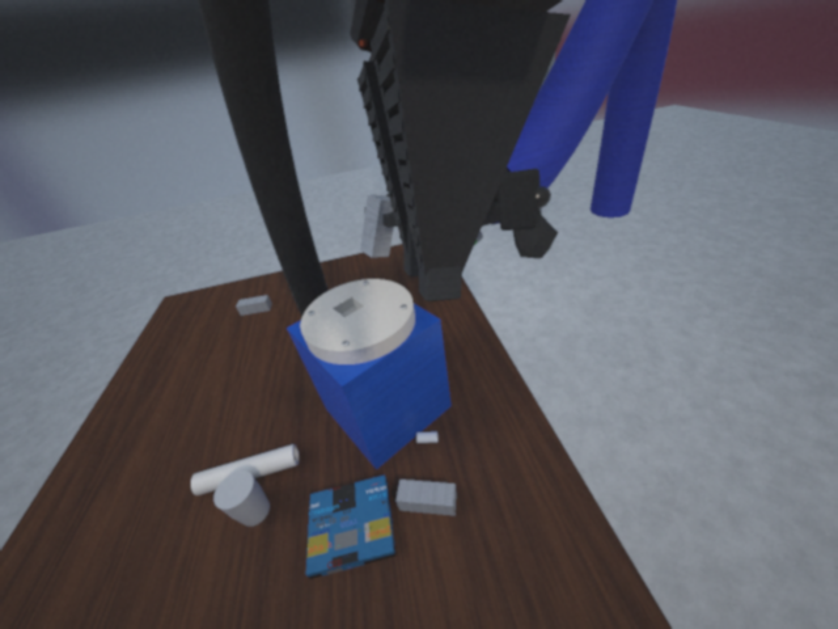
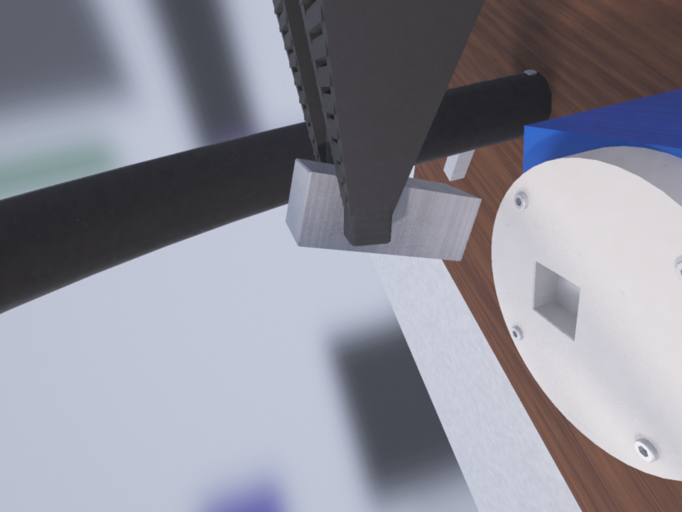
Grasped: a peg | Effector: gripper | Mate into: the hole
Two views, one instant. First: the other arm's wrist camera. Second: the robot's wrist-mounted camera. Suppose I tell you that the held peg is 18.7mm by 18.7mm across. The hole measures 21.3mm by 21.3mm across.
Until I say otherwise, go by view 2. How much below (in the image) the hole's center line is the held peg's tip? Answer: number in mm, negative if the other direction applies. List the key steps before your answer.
Tip at (454, 220), hole at (553, 299)
Gap along the axis ≈ 36.3 mm
Pushed straight in, it lands at (559, 192)
Its miss has a component of 100.4 px up in the image
Scale that way ≈ 3.0 px/mm
Offset = 100.4 / 3.0 = 33.5 mm
Answer: -33.5
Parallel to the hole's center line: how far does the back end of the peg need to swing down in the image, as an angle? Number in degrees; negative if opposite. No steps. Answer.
17
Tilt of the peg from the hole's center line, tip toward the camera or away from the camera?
away
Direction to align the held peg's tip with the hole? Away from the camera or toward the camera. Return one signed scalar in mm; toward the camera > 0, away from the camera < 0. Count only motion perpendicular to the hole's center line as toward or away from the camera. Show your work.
View 2: tip at (454, 220), hole at (553, 299)
View 1: tip at (374, 253), hole at (348, 306)
Let g be the gap along the axis, d the offset away from view 2's camera, and s the offset downward in view 2
s ≈ -33.5 mm
In view 2 it looks 16.3 mm out along the axis: 0.84 g + 0.54 d + 0.07 s = 16.3
In view 1 it looks 36.6 mm across the axis (right is positive): -0.82 d - 0.57 s = 36.6
Solving: g = 35.9 mm, d = -21.3 mm
Answer: -21.3
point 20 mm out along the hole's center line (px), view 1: (342, 288)
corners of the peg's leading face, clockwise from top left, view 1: (360, 250), (376, 249), (388, 256), (371, 257)
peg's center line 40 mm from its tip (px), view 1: (381, 208)
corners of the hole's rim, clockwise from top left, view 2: (534, 261), (579, 288), (573, 340), (532, 308)
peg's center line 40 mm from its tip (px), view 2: (329, 204)
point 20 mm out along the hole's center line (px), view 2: (503, 314)
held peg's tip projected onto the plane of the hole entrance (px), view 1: (382, 286)
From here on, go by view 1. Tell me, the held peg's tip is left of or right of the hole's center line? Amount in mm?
right, 35.6 mm
